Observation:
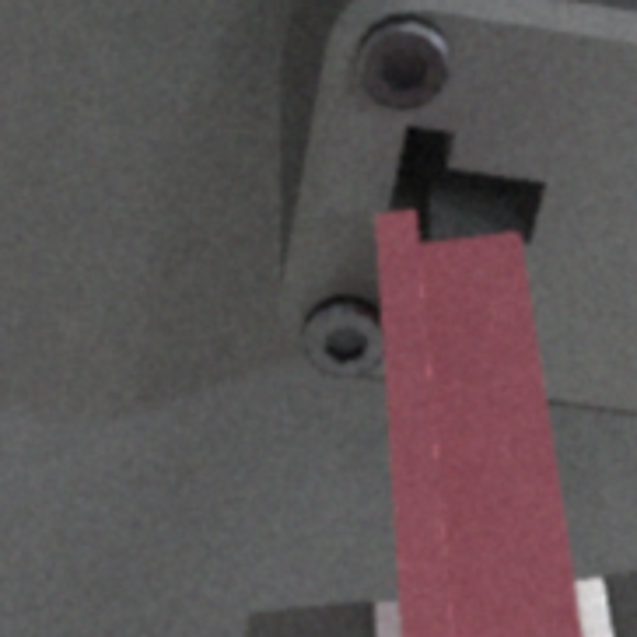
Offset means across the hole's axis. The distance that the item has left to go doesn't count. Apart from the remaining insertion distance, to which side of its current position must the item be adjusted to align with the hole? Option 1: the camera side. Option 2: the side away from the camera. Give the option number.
1
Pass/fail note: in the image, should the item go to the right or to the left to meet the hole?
To the right
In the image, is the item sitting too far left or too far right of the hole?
Left
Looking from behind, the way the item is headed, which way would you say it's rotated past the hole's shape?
Counterclockwise.
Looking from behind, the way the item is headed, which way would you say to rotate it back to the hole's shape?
Clockwise.
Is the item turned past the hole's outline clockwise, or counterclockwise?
counterclockwise
